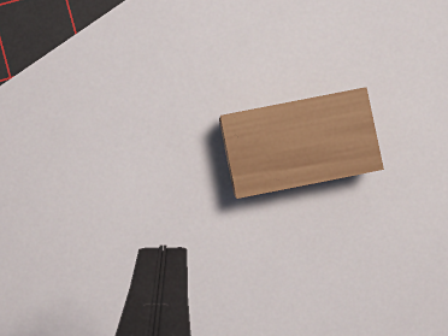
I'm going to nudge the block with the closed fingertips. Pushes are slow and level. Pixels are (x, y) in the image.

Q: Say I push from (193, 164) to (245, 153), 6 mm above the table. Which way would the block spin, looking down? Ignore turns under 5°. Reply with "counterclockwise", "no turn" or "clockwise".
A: no turn
